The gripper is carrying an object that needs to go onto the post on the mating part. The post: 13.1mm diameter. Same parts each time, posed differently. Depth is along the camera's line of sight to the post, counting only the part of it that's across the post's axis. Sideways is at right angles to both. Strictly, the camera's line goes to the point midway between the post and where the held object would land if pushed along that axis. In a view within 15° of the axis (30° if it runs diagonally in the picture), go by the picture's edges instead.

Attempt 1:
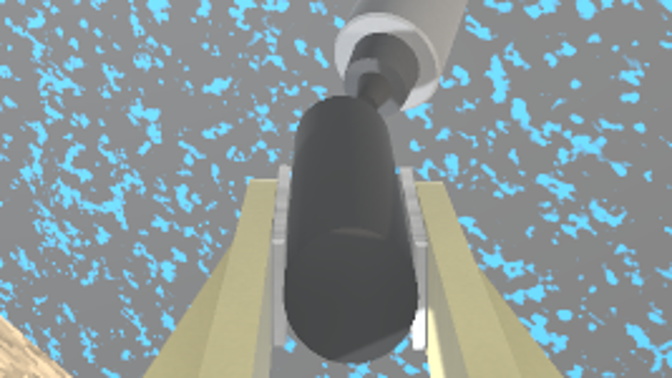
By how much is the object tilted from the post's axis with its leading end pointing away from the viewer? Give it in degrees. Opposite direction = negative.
21

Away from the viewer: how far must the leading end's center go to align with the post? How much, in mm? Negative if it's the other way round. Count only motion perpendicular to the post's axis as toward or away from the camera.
-1.8

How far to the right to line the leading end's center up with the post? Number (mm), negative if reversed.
1.0

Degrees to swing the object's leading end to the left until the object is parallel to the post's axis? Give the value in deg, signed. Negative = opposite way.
-11
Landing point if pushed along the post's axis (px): (358, 110)

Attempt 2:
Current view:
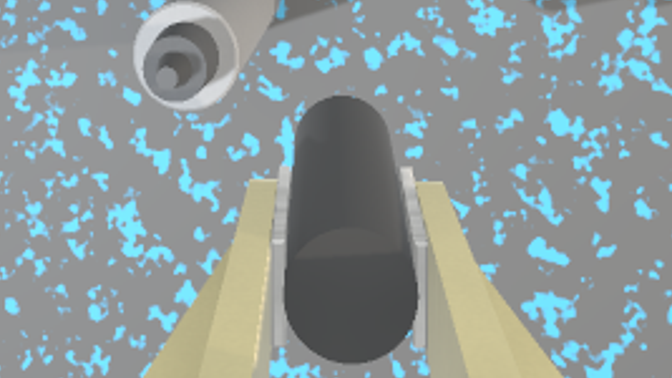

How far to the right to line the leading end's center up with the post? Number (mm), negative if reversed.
-31.5

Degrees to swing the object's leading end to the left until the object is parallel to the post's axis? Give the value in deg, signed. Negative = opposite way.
-6
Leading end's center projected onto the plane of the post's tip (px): (343, 136)

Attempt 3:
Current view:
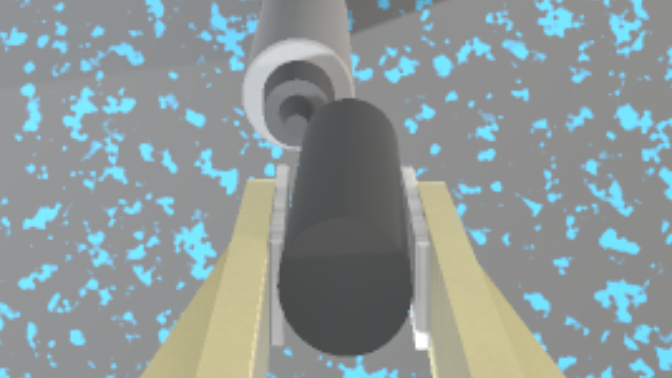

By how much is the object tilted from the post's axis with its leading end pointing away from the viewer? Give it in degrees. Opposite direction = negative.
4

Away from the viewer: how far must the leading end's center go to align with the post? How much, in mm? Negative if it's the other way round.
-3.1

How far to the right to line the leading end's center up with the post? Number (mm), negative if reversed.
-8.9

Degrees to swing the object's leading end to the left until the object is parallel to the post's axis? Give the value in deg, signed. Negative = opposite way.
3
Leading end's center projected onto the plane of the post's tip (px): (349, 144)

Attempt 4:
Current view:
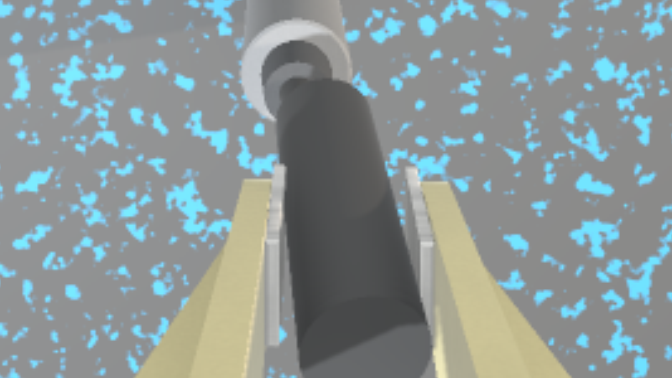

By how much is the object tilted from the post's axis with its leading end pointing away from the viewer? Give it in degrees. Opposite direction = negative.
-8

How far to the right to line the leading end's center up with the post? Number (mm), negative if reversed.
-4.1

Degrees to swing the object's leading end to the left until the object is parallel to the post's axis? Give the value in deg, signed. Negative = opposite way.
-3
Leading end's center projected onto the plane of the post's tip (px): (322, 107)

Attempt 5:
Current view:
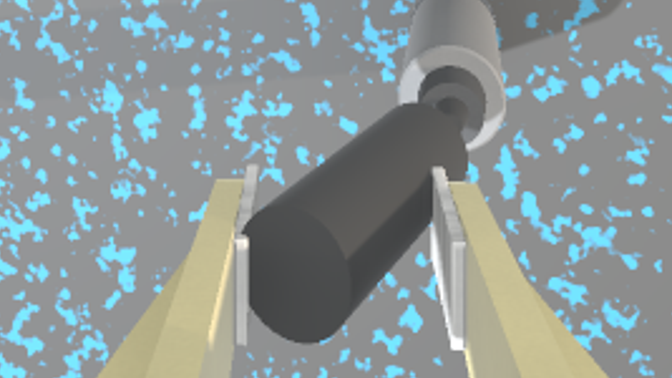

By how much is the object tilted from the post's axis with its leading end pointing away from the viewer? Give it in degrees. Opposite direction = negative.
0

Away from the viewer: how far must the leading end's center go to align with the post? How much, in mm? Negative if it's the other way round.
0.4

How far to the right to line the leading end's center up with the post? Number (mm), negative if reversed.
4.8

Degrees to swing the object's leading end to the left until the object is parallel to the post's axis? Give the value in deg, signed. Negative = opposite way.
19
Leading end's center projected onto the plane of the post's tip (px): (424, 119)

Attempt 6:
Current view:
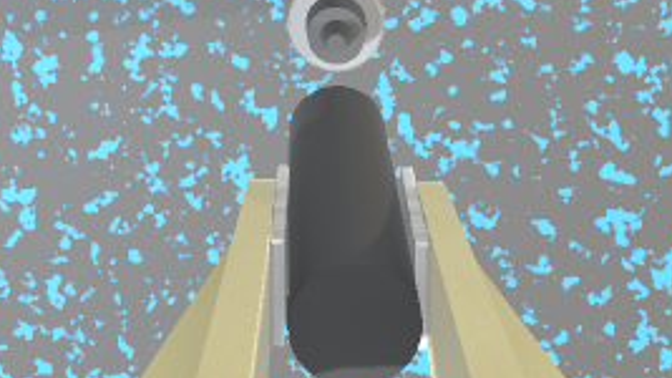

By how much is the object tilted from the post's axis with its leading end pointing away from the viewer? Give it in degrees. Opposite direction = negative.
-6

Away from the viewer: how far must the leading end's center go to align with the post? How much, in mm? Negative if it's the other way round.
-4.6

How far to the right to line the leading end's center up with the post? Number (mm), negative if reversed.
-0.2

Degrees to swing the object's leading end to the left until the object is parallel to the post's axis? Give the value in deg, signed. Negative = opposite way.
-3
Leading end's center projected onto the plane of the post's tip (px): (337, 67)

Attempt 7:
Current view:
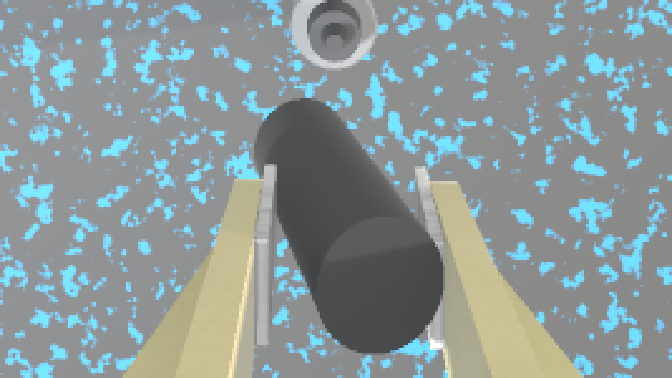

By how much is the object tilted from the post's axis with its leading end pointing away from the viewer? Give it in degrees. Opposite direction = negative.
2

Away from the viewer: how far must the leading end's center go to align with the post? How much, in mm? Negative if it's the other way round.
-1.4

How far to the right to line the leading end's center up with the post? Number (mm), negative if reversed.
6.4

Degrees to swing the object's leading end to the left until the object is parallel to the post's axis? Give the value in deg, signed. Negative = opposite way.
-14
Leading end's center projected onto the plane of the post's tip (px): (306, 49)

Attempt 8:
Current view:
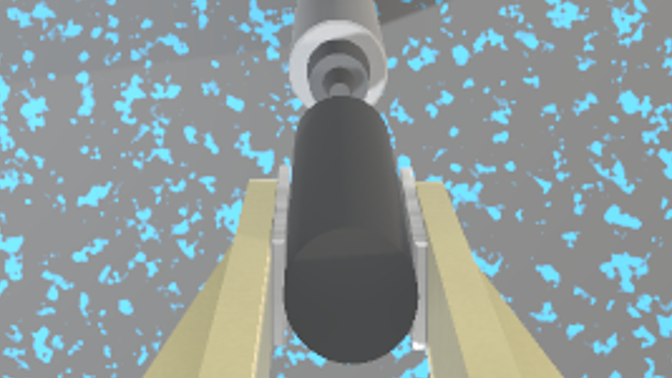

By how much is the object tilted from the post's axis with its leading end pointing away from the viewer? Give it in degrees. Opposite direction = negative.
0

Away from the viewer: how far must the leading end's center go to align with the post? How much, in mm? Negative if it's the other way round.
0.0

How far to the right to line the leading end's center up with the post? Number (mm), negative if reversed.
0.0

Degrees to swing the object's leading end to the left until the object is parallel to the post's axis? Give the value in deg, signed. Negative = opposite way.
0
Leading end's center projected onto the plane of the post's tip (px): (339, 93)
